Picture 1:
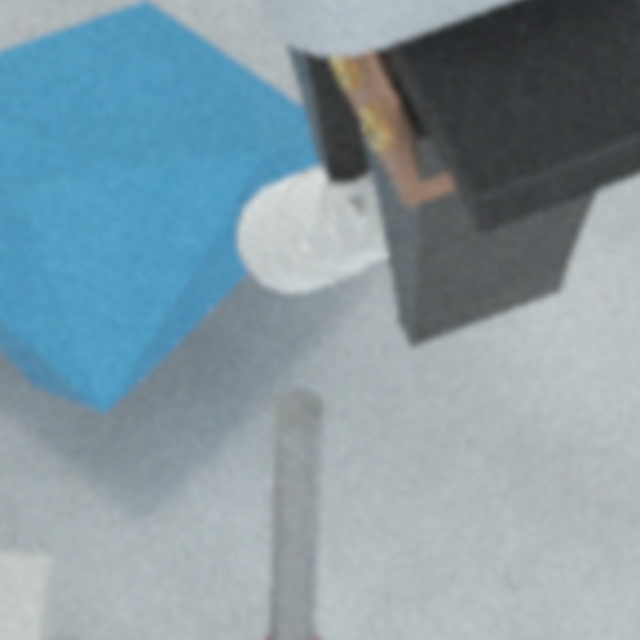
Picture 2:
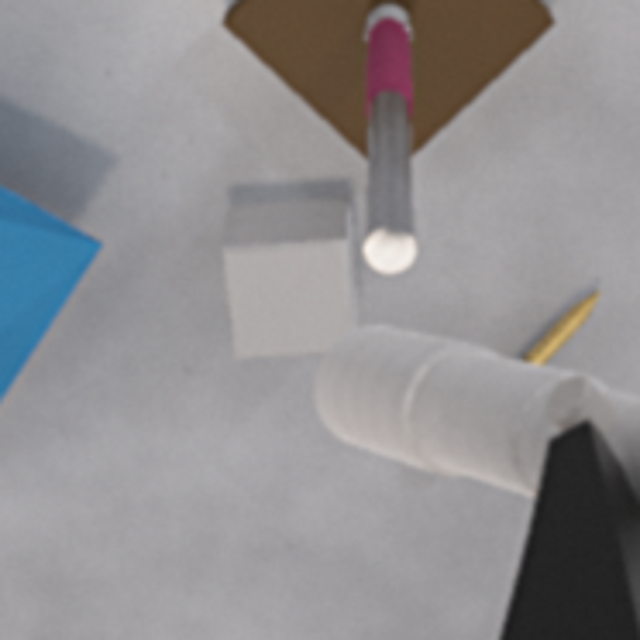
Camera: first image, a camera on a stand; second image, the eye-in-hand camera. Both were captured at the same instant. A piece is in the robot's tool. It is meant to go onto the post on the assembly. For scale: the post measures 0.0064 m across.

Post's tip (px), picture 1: (299, 408)
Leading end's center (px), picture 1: (290, 237)
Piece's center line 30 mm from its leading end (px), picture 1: (353, 214)
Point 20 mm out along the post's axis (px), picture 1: (301, 315)
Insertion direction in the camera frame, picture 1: [0.01, 0.63, 0.78]
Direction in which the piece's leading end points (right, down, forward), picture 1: [-0.21, 0.12, 0.97]
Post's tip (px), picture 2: (390, 249)
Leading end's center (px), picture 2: (368, 385)
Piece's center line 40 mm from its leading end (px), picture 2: (577, 440)
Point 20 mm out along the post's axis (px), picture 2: (390, 319)
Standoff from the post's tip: 32.5 mm
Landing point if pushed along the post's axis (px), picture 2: (372, 263)
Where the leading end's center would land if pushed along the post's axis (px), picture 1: (286, 391)

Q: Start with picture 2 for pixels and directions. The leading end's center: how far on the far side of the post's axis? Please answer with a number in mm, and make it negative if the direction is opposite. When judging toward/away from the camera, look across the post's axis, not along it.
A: 2.0

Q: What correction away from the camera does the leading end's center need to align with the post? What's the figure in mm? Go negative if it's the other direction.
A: -2.0

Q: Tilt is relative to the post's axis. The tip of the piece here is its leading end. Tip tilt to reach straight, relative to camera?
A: 21° toward the camera.

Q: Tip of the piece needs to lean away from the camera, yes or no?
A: No
